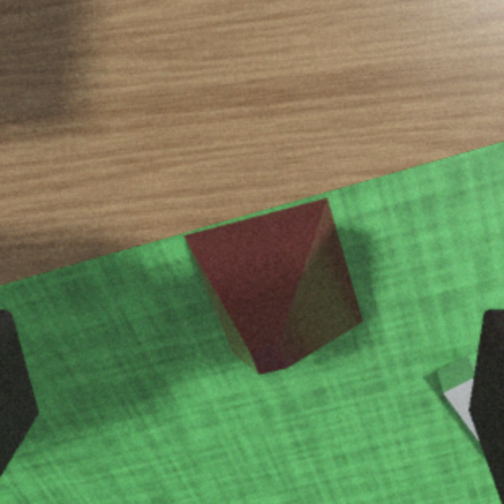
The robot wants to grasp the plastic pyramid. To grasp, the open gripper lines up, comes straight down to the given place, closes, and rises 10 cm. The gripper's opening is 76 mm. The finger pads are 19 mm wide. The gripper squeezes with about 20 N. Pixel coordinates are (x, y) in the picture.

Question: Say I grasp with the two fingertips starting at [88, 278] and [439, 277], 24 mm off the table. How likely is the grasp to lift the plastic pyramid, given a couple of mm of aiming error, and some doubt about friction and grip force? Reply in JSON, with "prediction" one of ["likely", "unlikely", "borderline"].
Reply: {"prediction": "borderline"}
